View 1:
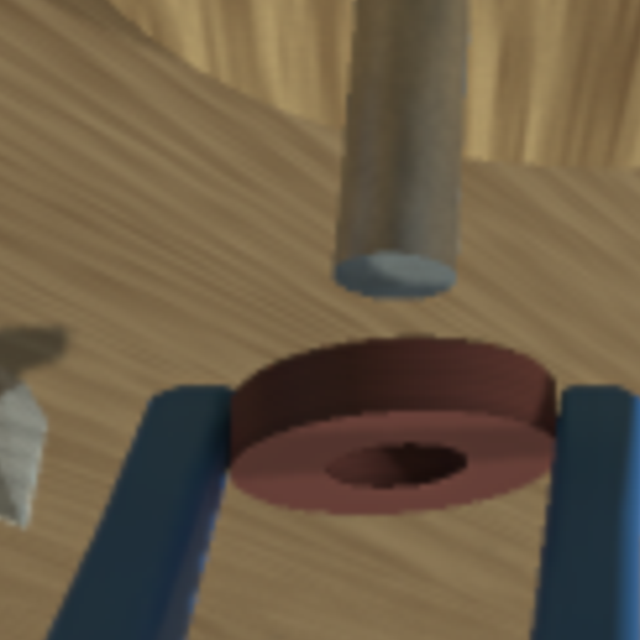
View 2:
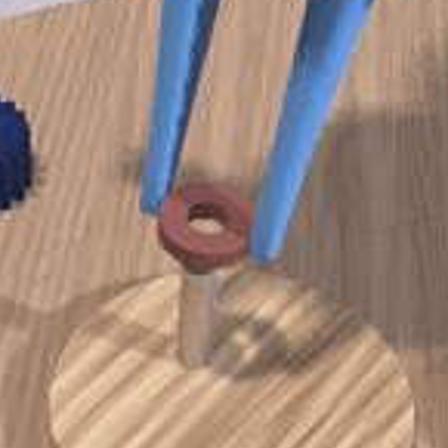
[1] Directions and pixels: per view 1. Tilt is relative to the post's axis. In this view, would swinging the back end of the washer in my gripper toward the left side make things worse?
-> No

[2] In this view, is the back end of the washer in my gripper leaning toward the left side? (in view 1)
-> No

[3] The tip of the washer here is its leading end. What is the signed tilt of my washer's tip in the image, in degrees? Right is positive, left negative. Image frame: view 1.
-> -5°
